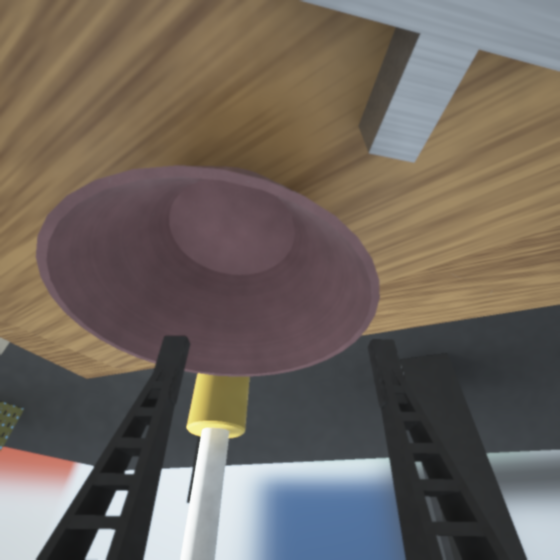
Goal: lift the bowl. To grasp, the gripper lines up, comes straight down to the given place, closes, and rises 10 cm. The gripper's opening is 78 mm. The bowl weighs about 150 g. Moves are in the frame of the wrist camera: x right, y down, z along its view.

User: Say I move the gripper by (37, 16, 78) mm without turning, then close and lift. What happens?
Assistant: A finger hits the bowl on the way in.

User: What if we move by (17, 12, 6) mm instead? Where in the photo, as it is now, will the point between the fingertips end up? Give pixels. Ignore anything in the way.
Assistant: (316, 365)

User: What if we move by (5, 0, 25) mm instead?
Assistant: (289, 331)

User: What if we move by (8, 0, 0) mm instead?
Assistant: (297, 341)

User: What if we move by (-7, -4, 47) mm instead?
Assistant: (267, 318)

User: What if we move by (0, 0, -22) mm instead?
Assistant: (280, 354)

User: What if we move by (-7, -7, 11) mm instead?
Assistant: (263, 322)

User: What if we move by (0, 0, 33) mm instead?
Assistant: (279, 328)

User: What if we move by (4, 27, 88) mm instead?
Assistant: (284, 353)
